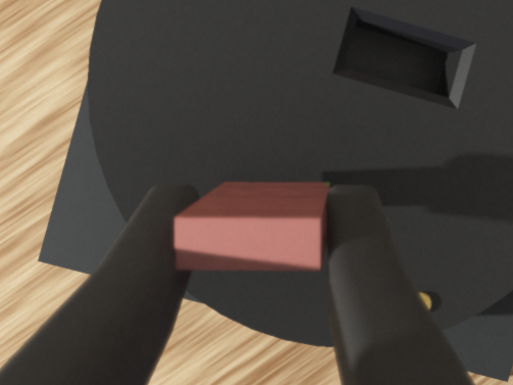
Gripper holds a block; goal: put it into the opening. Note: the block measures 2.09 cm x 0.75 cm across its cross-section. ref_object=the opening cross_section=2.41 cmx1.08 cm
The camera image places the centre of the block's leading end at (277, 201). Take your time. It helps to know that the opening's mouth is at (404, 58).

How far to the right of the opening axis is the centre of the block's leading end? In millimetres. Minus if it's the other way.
-27.5
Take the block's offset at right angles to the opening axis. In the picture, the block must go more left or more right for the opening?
More right
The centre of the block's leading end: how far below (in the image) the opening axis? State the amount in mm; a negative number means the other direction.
28.6
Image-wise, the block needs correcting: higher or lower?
Higher
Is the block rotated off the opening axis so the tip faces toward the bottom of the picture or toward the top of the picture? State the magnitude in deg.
0°
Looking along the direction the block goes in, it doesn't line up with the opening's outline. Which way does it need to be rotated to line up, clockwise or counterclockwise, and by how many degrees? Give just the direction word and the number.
clockwise 16
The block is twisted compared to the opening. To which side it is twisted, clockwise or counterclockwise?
Counterclockwise
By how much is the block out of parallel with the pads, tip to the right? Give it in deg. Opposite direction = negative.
3
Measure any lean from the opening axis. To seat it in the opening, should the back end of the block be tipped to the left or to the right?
right
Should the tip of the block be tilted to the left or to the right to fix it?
The tip should be tilted to the left.
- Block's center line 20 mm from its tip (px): (266, 217)
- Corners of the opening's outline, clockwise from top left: (357, 18), (465, 49), (451, 97), (344, 67)
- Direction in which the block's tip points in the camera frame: [0.05, -0.04, 1.00]
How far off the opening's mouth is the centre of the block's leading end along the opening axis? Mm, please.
Can't tell exactly from nearly end-on: about 1 to 19 mm. A look from the side would help.
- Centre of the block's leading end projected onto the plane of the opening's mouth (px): (275, 193)
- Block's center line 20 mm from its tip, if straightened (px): (279, 217)
